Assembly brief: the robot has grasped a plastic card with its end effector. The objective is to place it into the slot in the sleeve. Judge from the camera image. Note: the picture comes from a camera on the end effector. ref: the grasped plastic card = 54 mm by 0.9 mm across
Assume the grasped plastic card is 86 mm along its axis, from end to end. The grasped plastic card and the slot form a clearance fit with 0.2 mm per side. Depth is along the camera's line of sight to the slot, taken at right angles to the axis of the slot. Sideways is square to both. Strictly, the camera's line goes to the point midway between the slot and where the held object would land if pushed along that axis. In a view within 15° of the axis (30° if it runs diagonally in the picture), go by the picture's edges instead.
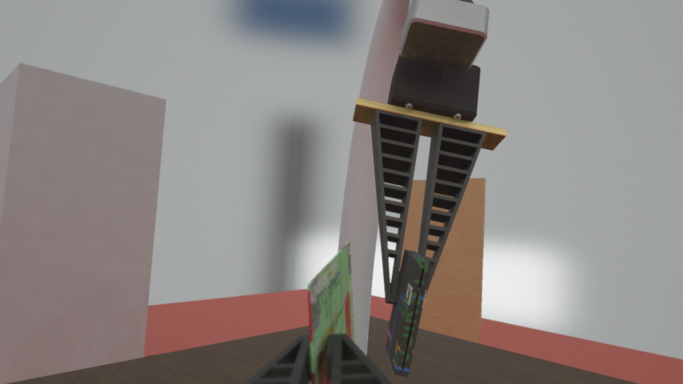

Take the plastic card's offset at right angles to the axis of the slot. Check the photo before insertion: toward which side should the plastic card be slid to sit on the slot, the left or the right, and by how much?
The right, 25 mm
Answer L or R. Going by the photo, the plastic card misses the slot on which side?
L
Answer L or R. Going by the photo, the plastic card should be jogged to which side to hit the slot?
R
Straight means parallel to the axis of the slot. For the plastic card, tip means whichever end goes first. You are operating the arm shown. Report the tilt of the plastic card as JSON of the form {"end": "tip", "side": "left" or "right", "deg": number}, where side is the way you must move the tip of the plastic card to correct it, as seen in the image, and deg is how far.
{"end": "tip", "side": "left", "deg": 9}
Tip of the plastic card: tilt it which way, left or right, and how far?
9° to the left
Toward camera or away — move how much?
25 mm away from the camera.
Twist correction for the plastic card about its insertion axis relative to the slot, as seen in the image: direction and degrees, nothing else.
clockwise 14°
